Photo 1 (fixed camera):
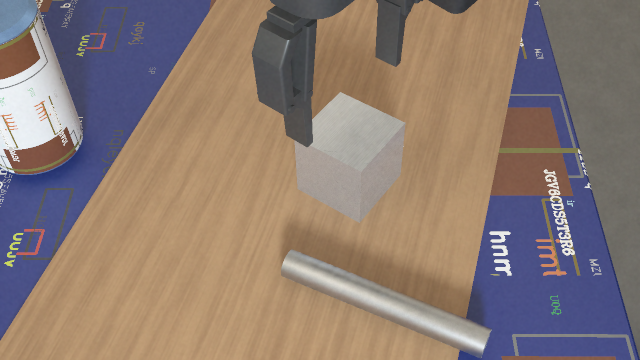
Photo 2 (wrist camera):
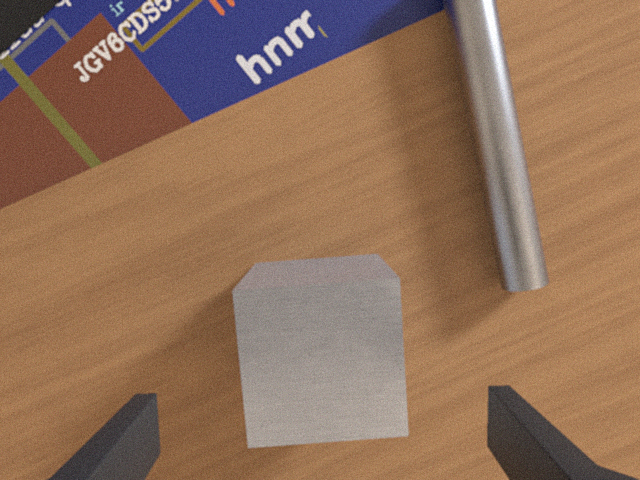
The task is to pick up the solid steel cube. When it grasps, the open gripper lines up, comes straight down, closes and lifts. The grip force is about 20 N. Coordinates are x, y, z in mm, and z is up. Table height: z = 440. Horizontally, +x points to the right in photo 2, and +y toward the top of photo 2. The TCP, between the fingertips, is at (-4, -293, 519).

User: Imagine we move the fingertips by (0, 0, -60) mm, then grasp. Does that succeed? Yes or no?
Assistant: Yes
